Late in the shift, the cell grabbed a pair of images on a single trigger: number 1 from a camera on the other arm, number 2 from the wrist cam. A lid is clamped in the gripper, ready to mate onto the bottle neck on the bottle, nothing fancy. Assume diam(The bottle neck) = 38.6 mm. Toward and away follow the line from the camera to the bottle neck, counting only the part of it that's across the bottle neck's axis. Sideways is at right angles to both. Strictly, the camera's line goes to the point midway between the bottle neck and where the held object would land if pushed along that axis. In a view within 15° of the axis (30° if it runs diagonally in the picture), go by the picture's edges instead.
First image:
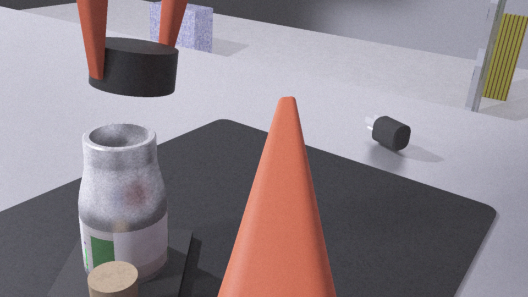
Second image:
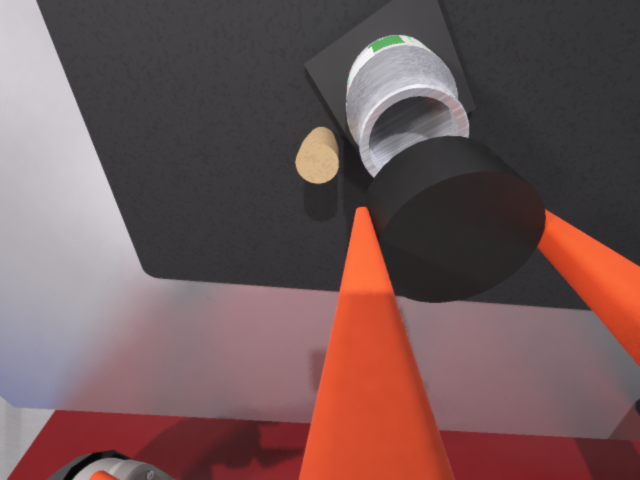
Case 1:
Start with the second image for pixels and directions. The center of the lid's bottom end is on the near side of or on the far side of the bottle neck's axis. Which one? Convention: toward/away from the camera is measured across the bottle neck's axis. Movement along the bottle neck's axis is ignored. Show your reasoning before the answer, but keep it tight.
The second image: leading end at (432, 203), bottle neck at (413, 142)
The first image: leading end at (132, 86), bottle neck at (119, 134)
Let g be the gap along the axis, d the offset away from the second image's camera, and s the offset to the right in the second image
s ≈ -0.9 mm
In the second image it looks 19.2 mm out along the axis: 0.39 g + 0.92 d + 0.01 s = 19.2
In the first image it looks 24.7 mm out along the axis: 0.92 g - 0.14 d + 0.37 s = 24.7
Solving: g = 28.5 mm, d = 8.8 mm
So: Far side

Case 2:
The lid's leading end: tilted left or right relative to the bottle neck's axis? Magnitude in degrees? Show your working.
Leading end at (432, 203)
20 mm back along its center line: (457, 244)
If it were straight, that would be at (447, 243)
The difference has a component of 9.3 px right
At about 4.1 px/mm, that's 9.3 / 4.1 = 2.3 mm
Its rear end leans asin(2.3 / 20) = 7° that way, so its leading end points left
So: Left, 7°

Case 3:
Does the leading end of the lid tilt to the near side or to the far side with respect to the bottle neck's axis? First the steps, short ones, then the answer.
Leading end at (432, 203)
20 mm back along its center line: (457, 244)
If it were straight, that would be at (447, 243)
The difference has a component of 4.9 px to the far side
At about 2.96 px/mm, that's 4.9 / 2.96 = 1.7 mm
Its rear end leans asin(1.7 / 20) = 5° that way, so its leading end points to the near side
So: Near side
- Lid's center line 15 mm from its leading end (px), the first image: (134, 57)
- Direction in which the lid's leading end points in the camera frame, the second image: [-0.07, -0.62, 0.78]
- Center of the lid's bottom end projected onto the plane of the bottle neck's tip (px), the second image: (418, 164)
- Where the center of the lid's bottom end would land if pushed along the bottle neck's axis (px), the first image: (135, 137)

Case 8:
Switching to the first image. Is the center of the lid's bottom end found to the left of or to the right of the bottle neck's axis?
Right

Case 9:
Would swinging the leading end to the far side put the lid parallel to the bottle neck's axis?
Yes

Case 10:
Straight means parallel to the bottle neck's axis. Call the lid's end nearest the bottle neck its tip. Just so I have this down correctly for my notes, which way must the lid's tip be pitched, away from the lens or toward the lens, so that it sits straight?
Away
